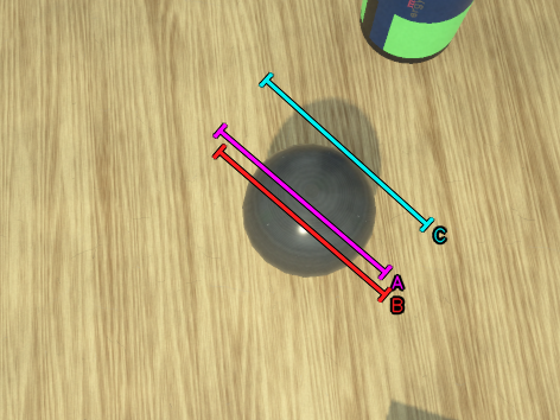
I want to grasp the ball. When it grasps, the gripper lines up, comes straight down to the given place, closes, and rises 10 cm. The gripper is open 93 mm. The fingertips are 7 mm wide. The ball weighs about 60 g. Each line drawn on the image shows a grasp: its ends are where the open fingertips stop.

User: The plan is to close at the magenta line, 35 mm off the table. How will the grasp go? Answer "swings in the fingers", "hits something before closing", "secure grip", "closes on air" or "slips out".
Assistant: secure grip
